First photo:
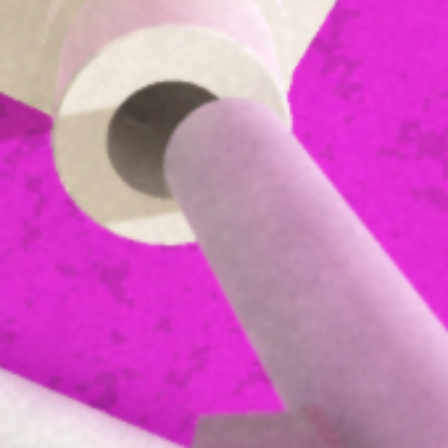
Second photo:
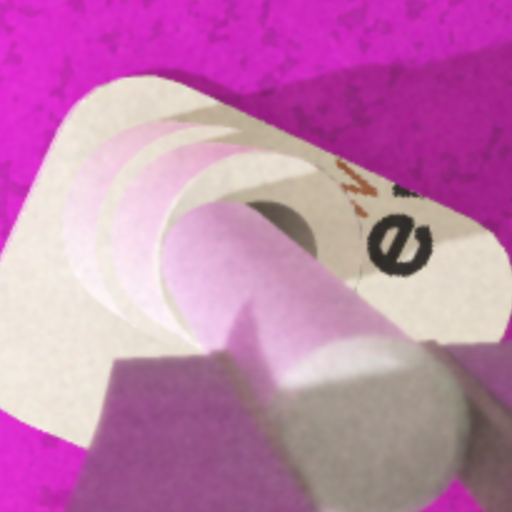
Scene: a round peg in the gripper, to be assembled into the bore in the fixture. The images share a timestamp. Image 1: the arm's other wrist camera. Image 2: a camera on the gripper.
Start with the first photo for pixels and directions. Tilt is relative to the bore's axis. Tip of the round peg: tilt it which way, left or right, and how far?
10° to the right
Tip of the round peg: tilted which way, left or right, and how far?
10° to the left
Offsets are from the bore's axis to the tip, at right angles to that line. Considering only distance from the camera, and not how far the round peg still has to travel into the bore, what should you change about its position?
Move it closer to the camera
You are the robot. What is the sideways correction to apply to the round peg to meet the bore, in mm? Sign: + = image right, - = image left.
-5 mm
